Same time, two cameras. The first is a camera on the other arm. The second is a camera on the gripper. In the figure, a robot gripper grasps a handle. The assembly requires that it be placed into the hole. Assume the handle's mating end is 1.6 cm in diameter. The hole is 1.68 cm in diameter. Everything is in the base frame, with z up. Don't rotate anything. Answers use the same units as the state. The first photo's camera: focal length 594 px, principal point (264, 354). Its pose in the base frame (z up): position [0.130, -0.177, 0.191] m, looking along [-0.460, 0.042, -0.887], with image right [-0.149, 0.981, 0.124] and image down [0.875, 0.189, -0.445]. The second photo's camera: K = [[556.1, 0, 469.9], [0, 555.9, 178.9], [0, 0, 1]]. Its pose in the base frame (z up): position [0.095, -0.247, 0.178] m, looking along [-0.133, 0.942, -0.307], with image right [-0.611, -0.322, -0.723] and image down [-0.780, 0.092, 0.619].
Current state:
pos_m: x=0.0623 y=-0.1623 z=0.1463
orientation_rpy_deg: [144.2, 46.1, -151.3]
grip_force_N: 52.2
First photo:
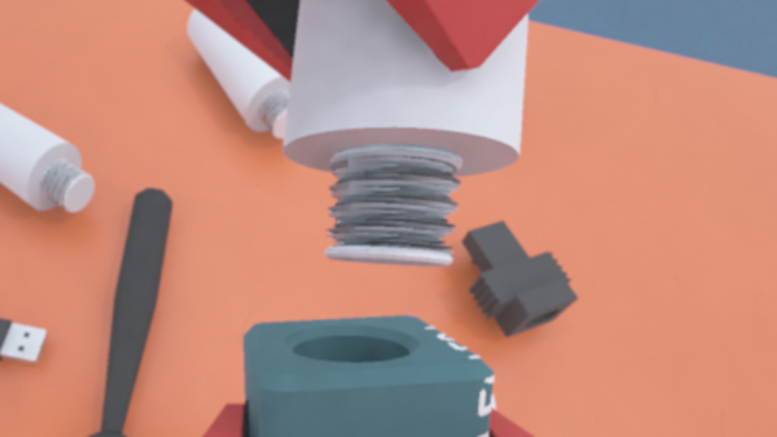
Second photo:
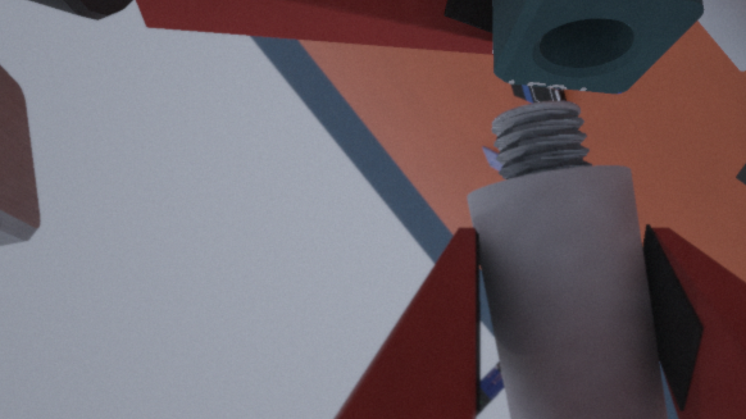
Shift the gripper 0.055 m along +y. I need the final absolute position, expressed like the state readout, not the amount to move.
x=0.0623 y=-0.1073 z=0.1463

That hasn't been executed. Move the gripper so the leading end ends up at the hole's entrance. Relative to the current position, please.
x=0.0029 y=-0.0002 z=-0.0158
